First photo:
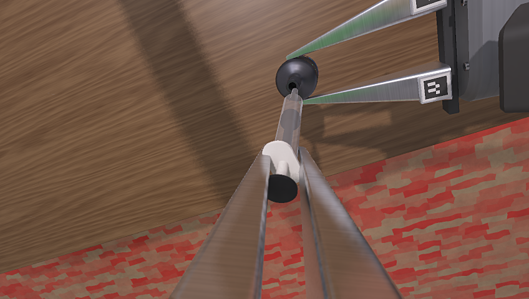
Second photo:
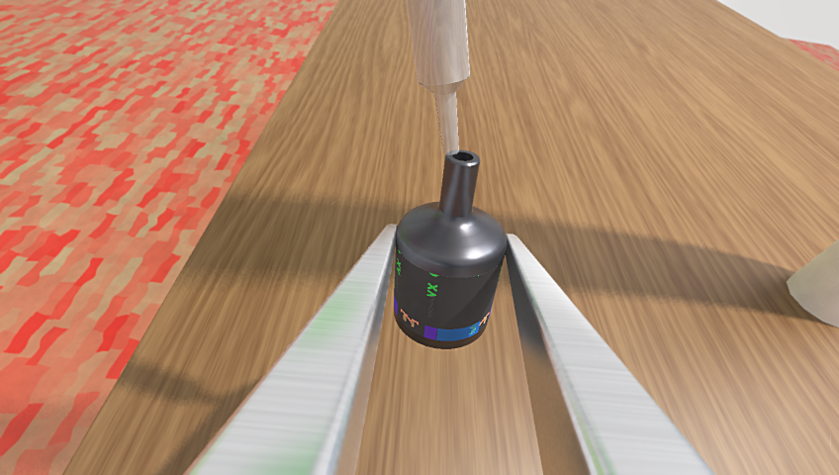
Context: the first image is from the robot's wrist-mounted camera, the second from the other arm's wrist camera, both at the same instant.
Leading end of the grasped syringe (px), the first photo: (295, 90)
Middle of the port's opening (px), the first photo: (292, 86)
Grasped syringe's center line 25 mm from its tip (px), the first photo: (292, 108)
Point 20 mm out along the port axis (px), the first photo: (288, 92)
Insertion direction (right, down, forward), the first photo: [0.22, -0.42, 0.88]
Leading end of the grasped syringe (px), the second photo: (451, 151)
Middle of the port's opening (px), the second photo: (462, 156)
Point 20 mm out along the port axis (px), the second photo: (474, 72)
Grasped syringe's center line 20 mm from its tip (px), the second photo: (442, 66)
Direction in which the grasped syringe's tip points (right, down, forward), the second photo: [0.14, 0.82, 0.56]
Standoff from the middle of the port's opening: 1.4 mm
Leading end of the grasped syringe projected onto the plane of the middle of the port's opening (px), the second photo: (450, 157)
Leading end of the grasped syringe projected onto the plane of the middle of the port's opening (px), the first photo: (295, 90)

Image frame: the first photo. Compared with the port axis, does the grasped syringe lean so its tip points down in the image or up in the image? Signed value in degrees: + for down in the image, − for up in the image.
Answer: -12

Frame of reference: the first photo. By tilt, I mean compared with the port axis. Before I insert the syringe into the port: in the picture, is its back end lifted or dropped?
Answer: Dropped

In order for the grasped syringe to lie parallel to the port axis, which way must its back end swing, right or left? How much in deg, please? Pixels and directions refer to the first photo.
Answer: 3 deg left

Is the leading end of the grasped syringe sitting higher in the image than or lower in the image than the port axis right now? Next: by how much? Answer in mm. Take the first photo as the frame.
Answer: 2.6 mm lower

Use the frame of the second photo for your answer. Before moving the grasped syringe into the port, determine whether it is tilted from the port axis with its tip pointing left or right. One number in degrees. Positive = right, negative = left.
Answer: +12

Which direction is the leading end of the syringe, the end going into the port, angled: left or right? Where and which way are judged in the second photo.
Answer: right

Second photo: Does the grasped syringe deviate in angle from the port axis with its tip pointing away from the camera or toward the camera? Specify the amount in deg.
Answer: 0 deg

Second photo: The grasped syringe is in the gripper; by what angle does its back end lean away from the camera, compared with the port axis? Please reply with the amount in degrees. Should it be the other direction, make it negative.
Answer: 0
